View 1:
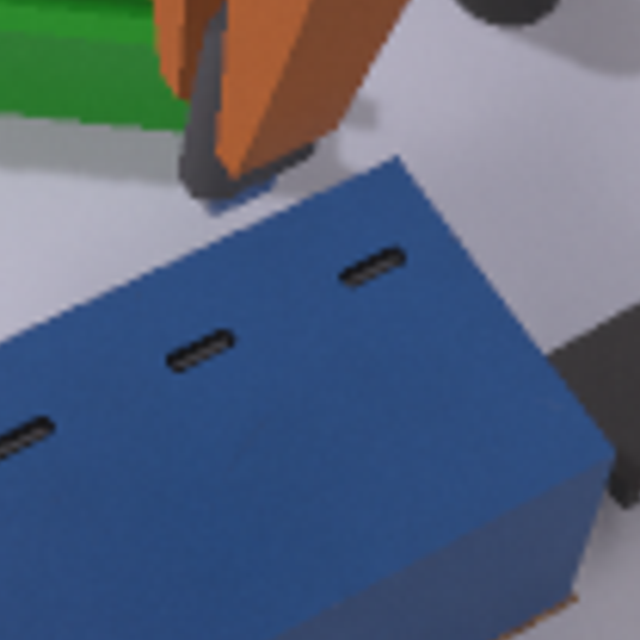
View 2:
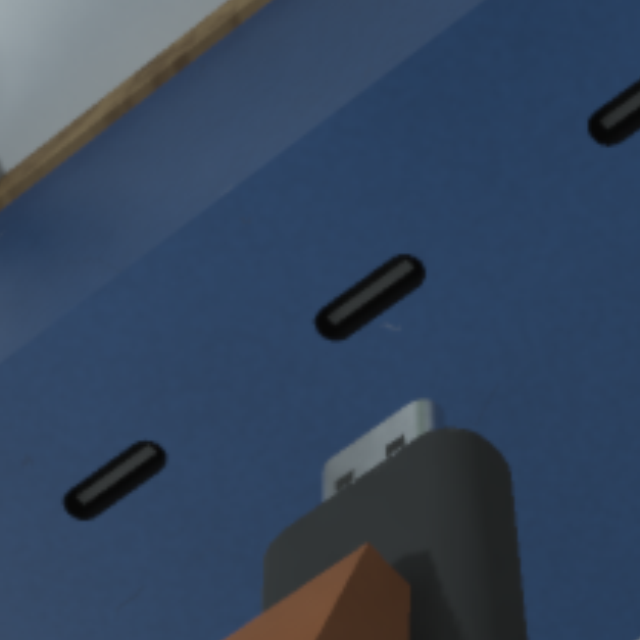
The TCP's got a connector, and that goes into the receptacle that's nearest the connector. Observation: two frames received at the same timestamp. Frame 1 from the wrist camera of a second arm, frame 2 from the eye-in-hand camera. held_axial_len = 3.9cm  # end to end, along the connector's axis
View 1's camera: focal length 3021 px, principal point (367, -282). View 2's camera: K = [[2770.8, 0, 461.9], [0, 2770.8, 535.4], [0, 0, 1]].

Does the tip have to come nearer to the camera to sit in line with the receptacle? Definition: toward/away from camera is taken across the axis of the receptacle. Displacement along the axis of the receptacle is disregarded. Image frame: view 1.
yes
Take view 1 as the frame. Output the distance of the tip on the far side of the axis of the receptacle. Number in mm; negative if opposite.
+3.3
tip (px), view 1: (238, 195)
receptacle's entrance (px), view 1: (200, 350)
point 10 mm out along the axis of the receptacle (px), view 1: (207, 298)
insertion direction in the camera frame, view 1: [-0.11, 0.69, 0.72]
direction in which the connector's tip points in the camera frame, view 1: [-0.15, 0.63, 0.76]
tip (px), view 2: (383, 443)
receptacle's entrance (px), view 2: (369, 298)
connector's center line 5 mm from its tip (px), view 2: (385, 494)
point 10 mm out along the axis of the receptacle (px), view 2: (363, 372)
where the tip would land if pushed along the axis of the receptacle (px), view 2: (396, 250)
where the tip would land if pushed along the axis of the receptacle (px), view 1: (221, 326)
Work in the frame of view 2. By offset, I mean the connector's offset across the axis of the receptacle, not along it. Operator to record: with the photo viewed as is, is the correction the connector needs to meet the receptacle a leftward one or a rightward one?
Leftward
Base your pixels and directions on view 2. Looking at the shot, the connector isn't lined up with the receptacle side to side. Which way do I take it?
Left
